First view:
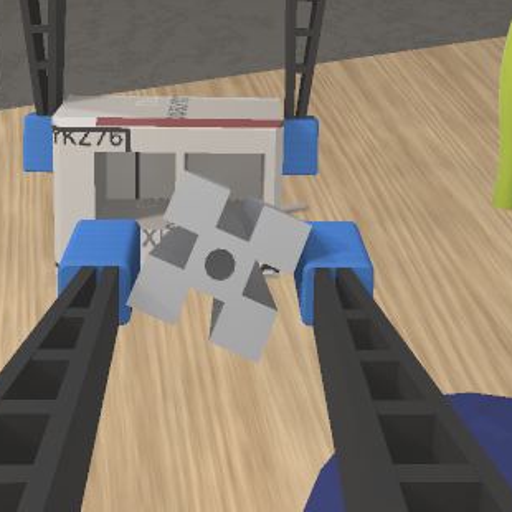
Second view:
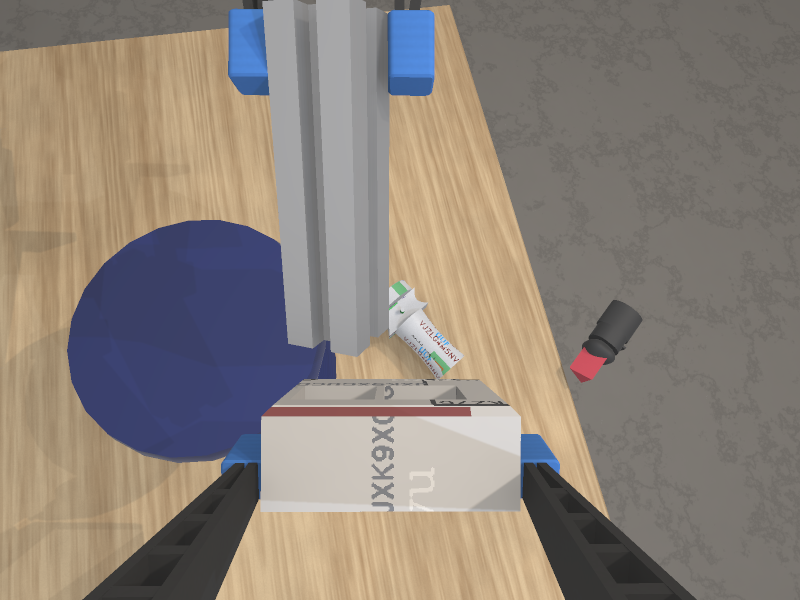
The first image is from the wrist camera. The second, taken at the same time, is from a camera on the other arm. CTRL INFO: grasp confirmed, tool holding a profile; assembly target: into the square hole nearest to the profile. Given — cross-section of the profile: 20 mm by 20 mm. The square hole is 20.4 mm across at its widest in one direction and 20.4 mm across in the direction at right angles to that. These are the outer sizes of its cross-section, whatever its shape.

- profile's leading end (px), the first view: (221, 230)
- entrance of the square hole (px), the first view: (224, 192)
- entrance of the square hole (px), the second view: (337, 391)
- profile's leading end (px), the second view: (340, 335)
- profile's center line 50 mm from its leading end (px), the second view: (333, 141)
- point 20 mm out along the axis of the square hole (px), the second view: (337, 315)
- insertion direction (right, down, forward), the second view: [0.00, 1.00, -0.01]
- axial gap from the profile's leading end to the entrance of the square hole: 14.7 mm
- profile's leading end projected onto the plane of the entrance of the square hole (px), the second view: (340, 389)
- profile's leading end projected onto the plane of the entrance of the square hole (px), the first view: (222, 206)
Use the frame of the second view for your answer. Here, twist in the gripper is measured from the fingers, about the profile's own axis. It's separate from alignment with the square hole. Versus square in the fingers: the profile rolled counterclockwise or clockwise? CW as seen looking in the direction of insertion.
clockwise
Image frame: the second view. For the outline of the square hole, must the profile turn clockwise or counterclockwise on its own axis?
counterclockwise
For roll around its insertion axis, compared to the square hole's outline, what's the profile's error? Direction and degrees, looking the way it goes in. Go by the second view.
Clockwise 22°
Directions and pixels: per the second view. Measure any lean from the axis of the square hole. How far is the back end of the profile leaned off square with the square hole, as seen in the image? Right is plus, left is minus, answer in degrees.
-2°
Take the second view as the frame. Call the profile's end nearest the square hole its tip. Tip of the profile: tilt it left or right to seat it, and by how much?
Left by 2°
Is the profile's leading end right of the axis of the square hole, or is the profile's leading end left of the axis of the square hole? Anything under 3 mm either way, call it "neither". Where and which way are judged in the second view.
neither
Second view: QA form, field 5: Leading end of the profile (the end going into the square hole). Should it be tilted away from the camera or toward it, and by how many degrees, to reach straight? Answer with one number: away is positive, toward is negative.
-20°
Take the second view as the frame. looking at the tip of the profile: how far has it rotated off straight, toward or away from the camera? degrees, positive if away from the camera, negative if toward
+20°
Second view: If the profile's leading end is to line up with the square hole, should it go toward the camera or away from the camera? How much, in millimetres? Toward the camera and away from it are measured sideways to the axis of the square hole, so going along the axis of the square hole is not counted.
toward, 3.7 mm
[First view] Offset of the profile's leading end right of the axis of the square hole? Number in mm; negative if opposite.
-0.4
